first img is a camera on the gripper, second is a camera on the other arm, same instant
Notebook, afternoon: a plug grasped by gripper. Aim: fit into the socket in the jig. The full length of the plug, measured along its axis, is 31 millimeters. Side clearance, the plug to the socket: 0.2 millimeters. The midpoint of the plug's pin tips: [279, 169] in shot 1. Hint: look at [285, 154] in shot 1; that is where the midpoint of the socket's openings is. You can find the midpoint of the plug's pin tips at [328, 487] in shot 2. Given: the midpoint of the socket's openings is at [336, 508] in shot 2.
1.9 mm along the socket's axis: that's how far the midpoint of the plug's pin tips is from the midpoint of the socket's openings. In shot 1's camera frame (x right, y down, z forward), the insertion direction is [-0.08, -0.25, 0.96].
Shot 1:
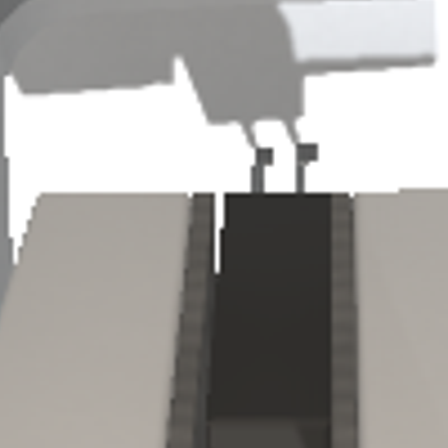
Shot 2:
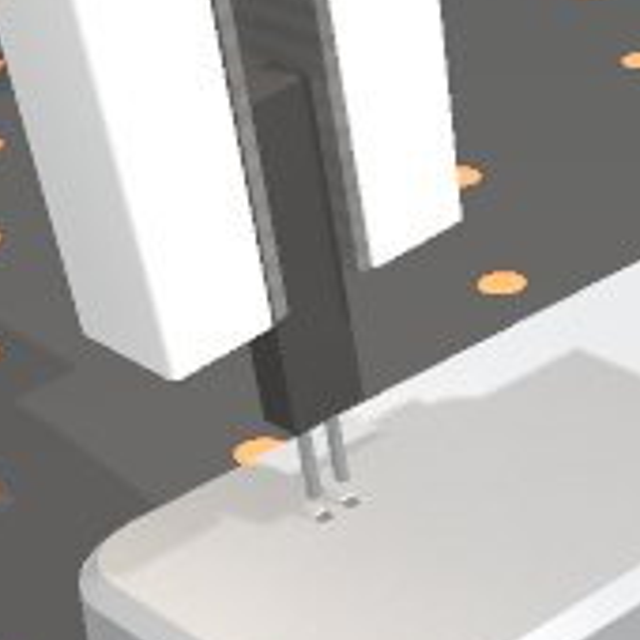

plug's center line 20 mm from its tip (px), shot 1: [273, 337]
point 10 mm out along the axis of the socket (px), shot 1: [297, 232]
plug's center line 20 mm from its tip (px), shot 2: [282, 239]
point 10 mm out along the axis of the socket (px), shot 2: [324, 385]
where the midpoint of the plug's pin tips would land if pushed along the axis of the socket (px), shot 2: [331, 510]
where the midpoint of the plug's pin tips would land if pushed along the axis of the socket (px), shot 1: [277, 154]

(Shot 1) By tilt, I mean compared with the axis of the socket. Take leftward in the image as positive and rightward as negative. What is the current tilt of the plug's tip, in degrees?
-5°

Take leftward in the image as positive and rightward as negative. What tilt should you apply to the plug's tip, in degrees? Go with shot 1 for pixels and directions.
5°

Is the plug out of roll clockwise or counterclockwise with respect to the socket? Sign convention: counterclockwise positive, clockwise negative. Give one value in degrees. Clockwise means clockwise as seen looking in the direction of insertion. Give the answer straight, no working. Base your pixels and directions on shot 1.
-1

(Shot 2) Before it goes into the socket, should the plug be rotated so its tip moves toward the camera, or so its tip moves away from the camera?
It should be rotated so its tip moves toward the camera.

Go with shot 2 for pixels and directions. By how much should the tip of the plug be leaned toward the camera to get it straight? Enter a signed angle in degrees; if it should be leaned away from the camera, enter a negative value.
3°
